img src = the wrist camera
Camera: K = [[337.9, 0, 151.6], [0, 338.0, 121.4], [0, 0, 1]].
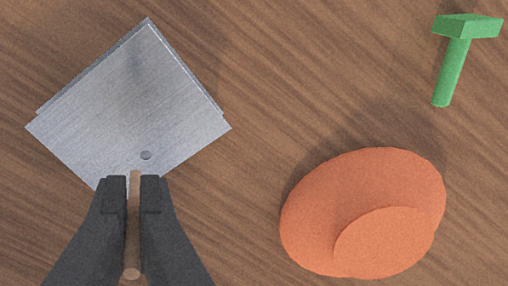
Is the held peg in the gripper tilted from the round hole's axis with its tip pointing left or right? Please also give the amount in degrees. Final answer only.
0 degrees
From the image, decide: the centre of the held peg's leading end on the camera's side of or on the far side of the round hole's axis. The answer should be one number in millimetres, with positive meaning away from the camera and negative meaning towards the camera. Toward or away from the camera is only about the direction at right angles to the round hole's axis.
-2
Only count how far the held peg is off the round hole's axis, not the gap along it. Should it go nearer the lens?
No
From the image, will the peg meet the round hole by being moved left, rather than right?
No
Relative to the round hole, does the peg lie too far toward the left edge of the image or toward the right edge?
It lies too far toward the left edge.
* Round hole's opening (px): (145, 155)
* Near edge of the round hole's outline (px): (145, 150)
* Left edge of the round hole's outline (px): (139, 155)
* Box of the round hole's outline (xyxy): [139, 150, 151, 160]
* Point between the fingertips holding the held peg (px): (133, 205)
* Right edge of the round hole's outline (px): (151, 155)
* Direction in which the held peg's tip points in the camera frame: [-0.02, -0.43, 0.90]
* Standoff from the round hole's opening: 19 mm
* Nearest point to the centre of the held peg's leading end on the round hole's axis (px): (145, 178)
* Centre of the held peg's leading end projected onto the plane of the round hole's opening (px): (136, 150)
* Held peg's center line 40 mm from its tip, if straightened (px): (132, 247)
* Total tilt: 0 degrees
